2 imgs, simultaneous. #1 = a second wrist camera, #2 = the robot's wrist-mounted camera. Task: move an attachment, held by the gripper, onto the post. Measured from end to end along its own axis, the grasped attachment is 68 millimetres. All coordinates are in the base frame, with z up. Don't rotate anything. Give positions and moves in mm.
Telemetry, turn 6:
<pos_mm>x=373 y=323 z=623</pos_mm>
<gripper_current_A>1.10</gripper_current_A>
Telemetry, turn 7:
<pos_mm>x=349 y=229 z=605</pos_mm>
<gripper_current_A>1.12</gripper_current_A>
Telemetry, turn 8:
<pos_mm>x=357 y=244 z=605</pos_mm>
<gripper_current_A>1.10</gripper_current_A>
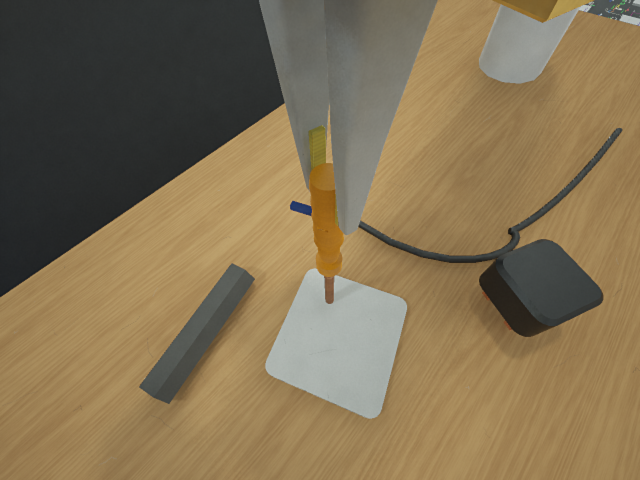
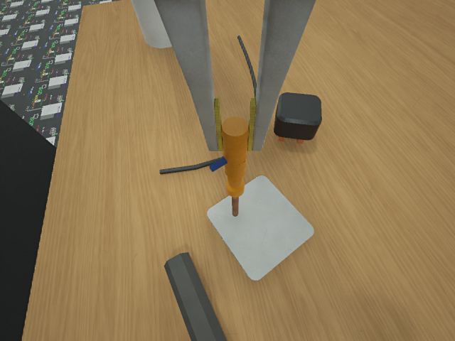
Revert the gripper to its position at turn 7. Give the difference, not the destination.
x=-8 y=-15 z=0

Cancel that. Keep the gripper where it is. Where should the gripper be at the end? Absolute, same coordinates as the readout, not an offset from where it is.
x=357 y=244 z=605
